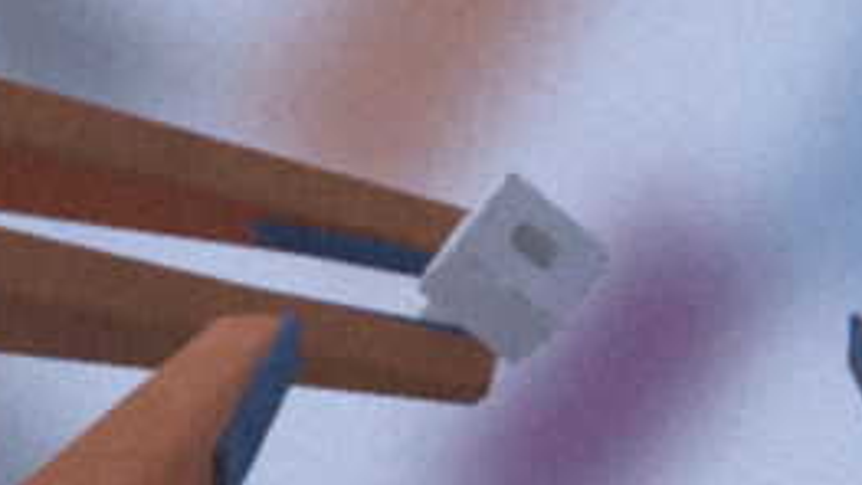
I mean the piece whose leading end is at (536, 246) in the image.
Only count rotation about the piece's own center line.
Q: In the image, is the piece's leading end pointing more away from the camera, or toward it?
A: toward
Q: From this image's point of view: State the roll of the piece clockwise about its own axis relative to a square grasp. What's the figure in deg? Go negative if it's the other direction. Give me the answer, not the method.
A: 17.8
